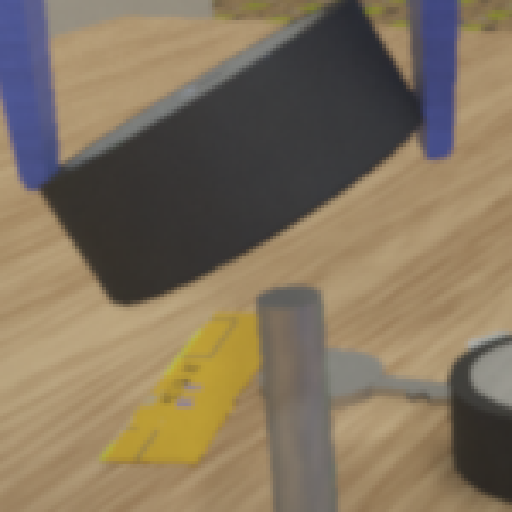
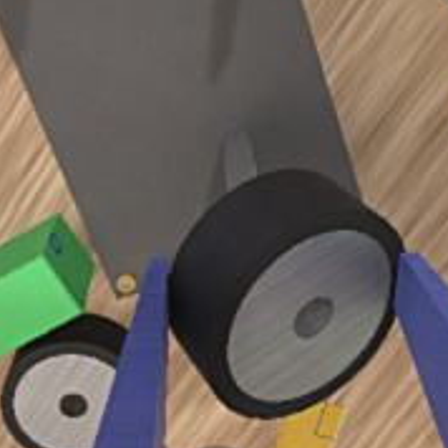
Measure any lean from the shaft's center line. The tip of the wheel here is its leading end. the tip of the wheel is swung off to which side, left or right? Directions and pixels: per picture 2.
left
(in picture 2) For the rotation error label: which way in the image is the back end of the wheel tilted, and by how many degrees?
Right, 25°
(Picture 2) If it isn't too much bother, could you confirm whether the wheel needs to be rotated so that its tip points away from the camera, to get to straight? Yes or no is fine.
Yes
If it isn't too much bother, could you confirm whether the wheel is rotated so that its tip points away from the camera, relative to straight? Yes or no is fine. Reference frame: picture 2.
No
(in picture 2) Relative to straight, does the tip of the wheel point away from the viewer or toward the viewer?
toward
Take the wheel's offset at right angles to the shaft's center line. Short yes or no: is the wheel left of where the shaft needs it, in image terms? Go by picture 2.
No
